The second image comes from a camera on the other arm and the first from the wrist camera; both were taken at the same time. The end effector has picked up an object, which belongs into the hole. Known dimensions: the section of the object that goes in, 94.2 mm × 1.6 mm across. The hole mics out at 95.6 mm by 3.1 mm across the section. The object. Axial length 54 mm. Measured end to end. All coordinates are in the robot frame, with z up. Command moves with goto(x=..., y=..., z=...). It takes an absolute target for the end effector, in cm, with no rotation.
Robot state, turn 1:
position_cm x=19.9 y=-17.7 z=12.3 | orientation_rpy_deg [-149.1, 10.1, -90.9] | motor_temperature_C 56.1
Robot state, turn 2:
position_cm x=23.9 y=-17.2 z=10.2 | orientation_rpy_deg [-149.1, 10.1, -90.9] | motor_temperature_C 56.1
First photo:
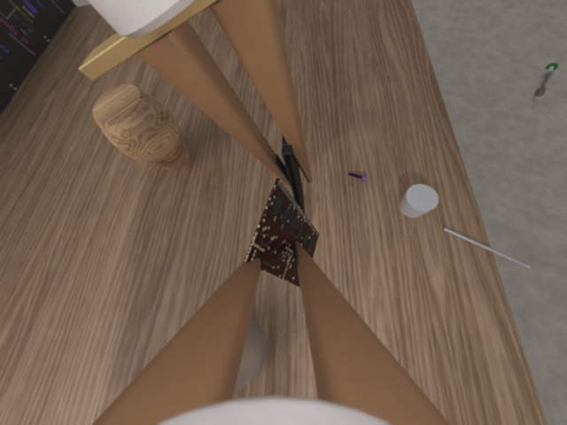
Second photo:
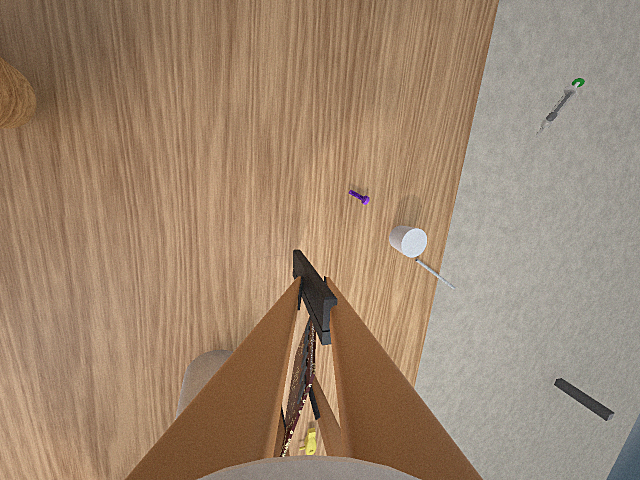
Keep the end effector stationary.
goto(x=23.9, y=-17.2, z=10.2)

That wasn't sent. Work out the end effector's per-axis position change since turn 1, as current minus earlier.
x=4.0 y=0.5 z=-2.1

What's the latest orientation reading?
[-149.1, 10.1, -90.9]
